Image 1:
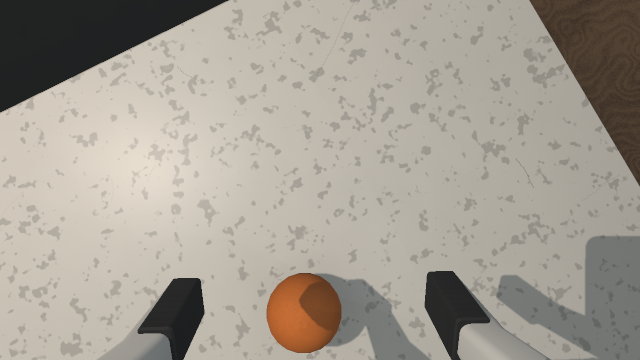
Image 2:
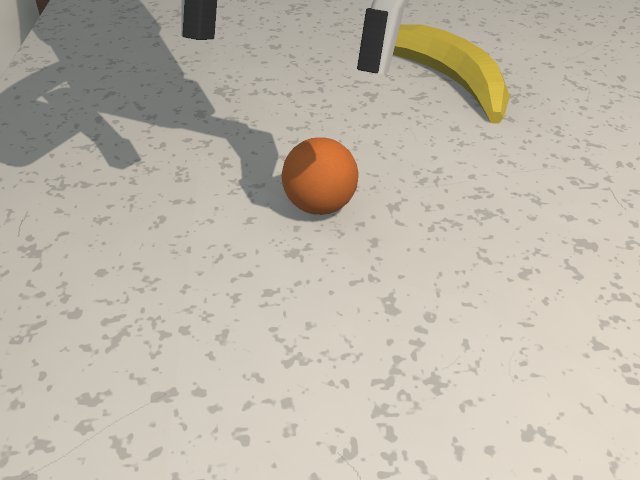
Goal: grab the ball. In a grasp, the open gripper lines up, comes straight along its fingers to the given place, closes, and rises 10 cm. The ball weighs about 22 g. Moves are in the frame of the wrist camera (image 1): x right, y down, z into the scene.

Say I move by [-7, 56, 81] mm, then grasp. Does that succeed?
No

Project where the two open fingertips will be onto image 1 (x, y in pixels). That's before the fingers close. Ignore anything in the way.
[239, 348] and [368, 344]

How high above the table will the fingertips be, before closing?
16 mm
